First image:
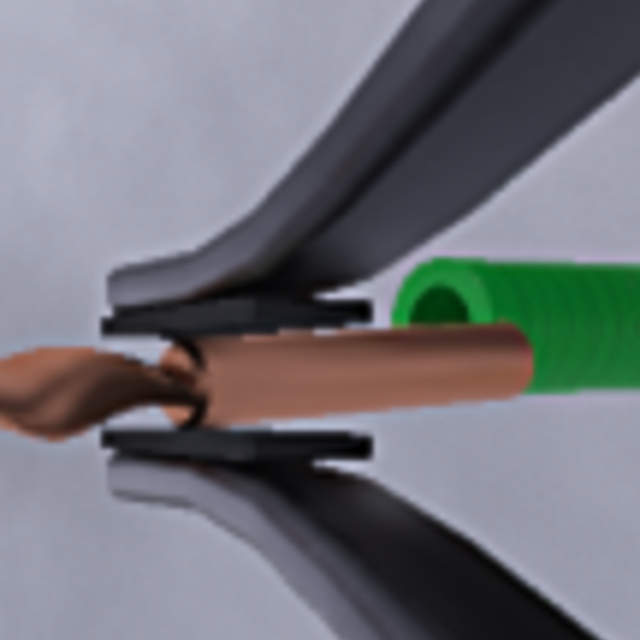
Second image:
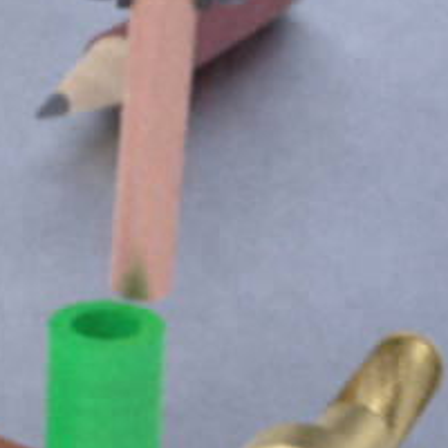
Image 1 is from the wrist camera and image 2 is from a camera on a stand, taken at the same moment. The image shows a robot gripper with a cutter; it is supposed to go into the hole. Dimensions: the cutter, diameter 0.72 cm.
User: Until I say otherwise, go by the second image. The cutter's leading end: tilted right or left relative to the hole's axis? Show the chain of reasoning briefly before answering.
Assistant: Leading end at (139, 292)
30 mm back along its center line: (160, 44)
If it were straight, that would be at (149, 42)
The difference has a component of 10.5 px right
At about 9.09 px/mm, that's 10.5 / 9.09 = 1.2 mm
Its back end leans asin(1.2 / 30) = 2° that way, so its leading end points left
Final answer: left
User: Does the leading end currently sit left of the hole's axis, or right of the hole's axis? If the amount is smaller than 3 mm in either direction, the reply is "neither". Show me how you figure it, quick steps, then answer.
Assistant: Leading end at (139, 292), hole at (106, 324)
Gap along the axis ≈ 0.3 mm
Pushed straight in, it lands at (139, 294)
Its miss has a component of 32.1 px right
Scale that way ≈ 8.71 px/mm
Offset = 32.1 / 8.71 = 3.7 mm
Final answer: right
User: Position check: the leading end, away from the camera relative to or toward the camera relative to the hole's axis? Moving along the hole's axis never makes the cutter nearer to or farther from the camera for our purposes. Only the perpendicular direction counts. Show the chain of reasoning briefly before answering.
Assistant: The second image: leading end at (139, 292), hole at (106, 324)
The first image: leading end at (509, 360), hole at (439, 327)
Let g be the gap along the axis, d the offset away from the second image's camera, and s the offset to the right in the second image
s ≈ 3.7 mm
In the second image it looks 3.9 mm out along the axis: 0.91 g + 0.42 d = 3.9
In the first image it looks -6.3 mm out along the axis: 0.69 g - 0.72 d - 0.06 s = -6.3
Solving: g = 0.3 mm, d = 8.7 mm
Final answer: away
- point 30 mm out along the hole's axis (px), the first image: (192, 327)
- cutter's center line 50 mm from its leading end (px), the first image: (45, 394)
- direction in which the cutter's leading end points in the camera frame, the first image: [0.83, -0.06, 0.56]
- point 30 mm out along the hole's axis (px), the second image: (114, 69)
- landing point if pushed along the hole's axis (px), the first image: (511, 360)
